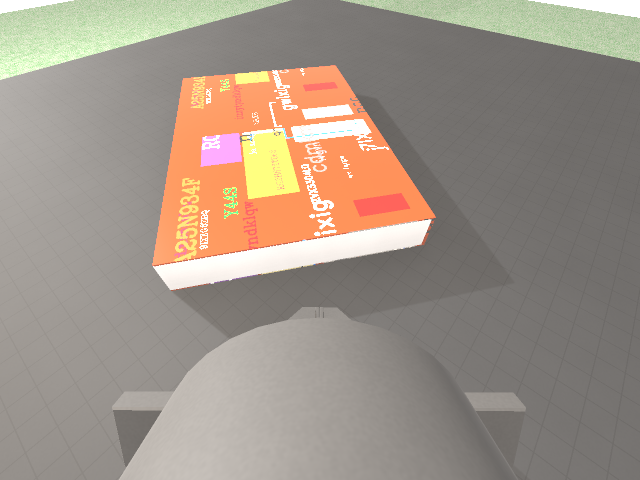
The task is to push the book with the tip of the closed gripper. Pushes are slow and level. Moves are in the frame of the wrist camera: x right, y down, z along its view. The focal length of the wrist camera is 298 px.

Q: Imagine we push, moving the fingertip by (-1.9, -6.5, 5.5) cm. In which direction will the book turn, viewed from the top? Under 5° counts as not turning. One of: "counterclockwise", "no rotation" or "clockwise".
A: no rotation

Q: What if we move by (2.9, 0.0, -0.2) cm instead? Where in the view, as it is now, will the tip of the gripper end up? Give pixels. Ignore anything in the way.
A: (384, 315)
